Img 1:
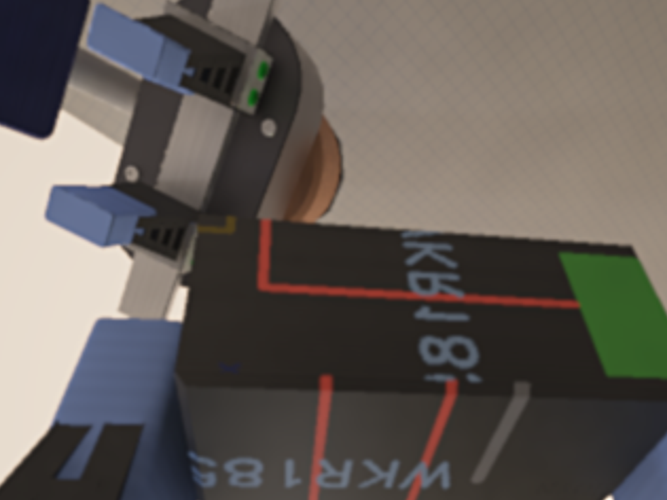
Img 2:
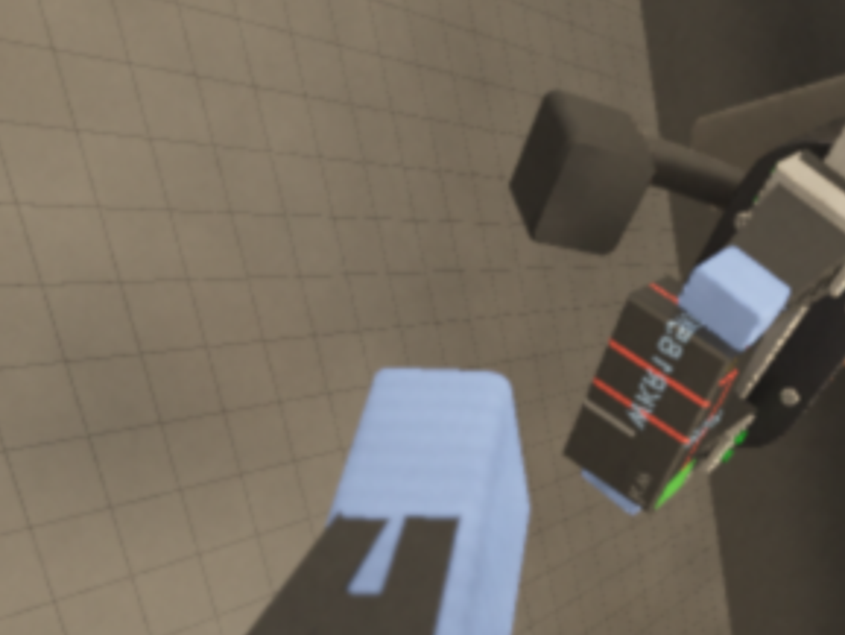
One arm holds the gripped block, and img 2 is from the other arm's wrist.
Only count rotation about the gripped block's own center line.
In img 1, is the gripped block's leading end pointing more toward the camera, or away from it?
Away
